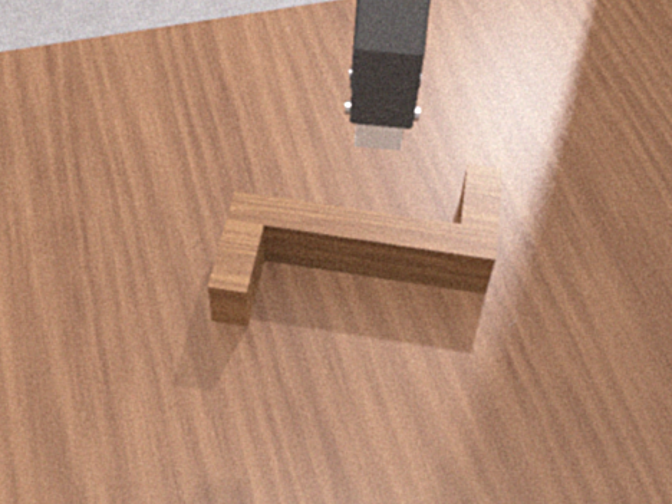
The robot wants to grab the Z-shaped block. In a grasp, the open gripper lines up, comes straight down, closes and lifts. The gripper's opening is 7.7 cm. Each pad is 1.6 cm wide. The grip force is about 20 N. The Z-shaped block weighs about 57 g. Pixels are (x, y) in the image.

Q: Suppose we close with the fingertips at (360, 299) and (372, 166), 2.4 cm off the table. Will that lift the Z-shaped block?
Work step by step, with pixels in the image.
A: Way in: clear.
The fingers overlap it by 0.4 cm from their tips.
Width at the pads: 1.7 cm
Once gripped, the pads press on it head-on.
Weight: about 57 g
Center of mass: (361, 242), 0.2 cm horizontally from the middle of where it's gripped
The pads can hold that.
Answer: Yes
